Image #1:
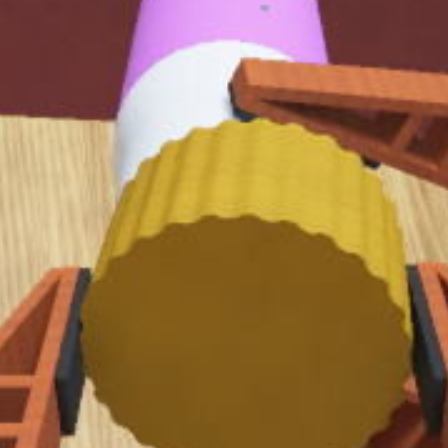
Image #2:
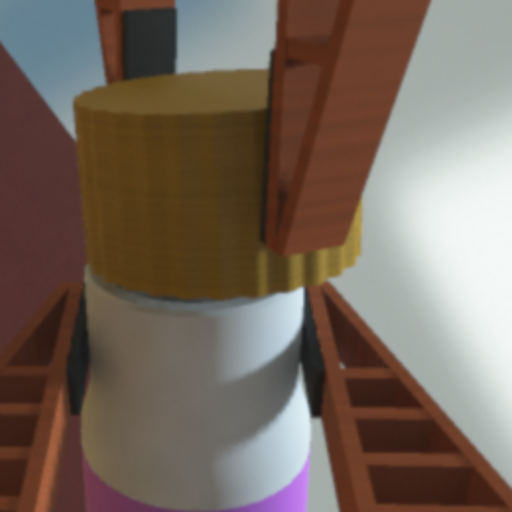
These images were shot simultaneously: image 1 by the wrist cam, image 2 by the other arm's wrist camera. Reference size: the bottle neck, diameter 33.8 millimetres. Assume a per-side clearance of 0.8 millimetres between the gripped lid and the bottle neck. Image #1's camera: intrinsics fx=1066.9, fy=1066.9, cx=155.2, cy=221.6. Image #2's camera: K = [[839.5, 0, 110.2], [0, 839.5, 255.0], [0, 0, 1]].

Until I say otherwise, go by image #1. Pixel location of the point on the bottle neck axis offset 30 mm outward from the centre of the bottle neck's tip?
[223, 388]

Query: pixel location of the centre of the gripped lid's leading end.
[254, 248]

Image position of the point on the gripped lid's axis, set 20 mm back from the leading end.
[243, 336]

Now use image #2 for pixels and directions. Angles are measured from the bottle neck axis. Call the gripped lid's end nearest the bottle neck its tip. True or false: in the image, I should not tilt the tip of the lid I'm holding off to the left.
False

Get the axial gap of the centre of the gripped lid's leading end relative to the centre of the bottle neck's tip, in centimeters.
0.34 cm

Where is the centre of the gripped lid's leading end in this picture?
[221, 248]

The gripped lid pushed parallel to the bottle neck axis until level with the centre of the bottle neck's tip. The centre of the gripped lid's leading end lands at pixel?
[220, 269]

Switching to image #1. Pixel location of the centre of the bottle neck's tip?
[225, 251]

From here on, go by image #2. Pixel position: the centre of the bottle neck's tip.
[193, 262]

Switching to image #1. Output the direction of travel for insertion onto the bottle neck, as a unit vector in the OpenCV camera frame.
[0.06, -0.52, 0.85]

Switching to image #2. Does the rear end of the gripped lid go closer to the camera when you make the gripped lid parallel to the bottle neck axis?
yes

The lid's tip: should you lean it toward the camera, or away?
away

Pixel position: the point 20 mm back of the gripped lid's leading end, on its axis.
[216, 116]

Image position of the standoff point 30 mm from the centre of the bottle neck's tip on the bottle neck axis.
[191, 68]

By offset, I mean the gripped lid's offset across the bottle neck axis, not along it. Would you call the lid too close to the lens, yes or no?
Yes

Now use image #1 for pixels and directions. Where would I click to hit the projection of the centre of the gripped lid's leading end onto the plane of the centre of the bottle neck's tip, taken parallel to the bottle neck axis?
[254, 235]

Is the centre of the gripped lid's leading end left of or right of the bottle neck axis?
right

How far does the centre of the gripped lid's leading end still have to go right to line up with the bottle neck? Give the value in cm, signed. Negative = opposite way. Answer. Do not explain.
-0.42
